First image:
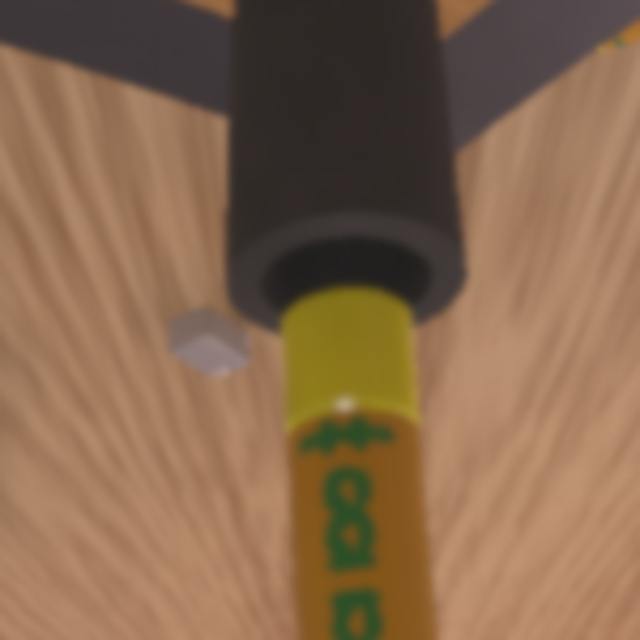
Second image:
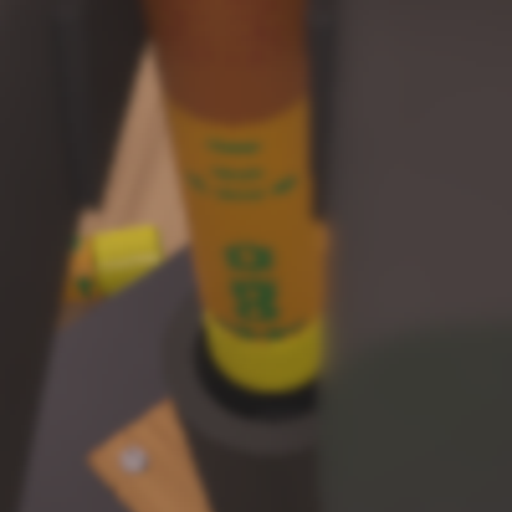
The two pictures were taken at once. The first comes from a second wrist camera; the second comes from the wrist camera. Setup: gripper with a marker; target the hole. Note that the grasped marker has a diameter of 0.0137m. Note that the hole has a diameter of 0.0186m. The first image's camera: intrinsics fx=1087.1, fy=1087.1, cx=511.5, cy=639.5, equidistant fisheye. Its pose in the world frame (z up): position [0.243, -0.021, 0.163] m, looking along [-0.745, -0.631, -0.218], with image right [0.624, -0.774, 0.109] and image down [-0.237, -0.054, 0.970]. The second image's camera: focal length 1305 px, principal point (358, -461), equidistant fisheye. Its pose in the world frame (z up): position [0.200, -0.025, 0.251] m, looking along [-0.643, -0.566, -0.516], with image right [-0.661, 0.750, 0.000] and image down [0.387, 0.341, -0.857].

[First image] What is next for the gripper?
It's lined up and straight, so slide it straight in.
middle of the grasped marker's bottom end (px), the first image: (345, 315)
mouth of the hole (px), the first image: (346, 284)
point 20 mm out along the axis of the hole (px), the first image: (357, 453)
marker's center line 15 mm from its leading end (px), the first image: (353, 444)
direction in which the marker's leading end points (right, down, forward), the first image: [-0.11, -0.97, 0.22]
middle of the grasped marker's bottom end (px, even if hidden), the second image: (271, 340)
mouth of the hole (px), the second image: (270, 354)
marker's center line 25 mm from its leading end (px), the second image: (259, 245)
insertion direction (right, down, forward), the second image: [0.00, 0.86, 0.52]
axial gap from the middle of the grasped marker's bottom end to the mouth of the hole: 3.9 mm
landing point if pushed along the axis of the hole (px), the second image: (273, 353)
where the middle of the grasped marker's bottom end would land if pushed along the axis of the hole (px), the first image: (344, 285)
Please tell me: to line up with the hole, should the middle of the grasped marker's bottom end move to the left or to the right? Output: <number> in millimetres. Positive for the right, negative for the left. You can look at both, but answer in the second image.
-0.4
